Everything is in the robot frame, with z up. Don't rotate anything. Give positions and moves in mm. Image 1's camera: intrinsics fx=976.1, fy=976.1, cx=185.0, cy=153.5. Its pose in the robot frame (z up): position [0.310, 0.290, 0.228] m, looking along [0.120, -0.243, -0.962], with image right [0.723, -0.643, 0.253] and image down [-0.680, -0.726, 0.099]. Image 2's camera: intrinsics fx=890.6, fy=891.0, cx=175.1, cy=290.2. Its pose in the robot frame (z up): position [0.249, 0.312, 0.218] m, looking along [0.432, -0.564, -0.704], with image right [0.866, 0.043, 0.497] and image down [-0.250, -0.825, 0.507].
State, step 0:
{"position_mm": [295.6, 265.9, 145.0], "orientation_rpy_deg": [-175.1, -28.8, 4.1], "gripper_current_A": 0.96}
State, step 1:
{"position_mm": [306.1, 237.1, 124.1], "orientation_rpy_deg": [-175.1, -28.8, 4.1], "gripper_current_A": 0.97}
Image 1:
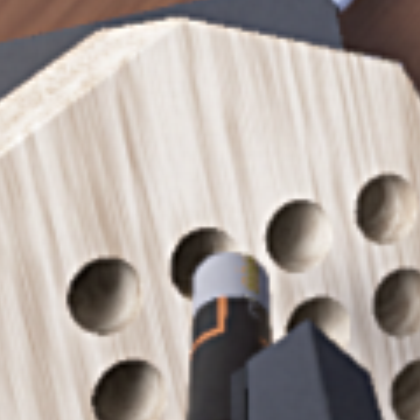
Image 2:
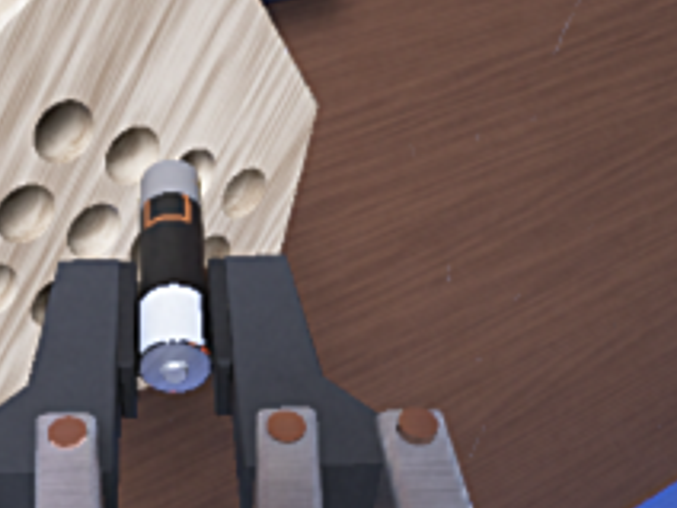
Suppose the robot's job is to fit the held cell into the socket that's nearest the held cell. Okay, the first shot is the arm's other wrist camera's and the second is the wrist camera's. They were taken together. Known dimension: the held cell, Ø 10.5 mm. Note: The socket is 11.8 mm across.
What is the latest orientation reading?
[-175.1, -28.8, 4.1]

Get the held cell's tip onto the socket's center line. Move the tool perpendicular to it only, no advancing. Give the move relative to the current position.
[0.6, -1.0, -0.1]

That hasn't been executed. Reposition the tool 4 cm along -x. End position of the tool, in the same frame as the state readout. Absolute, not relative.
[266.1, 237.1, 124.1]

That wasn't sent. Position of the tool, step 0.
[295.6, 265.9, 145.0]
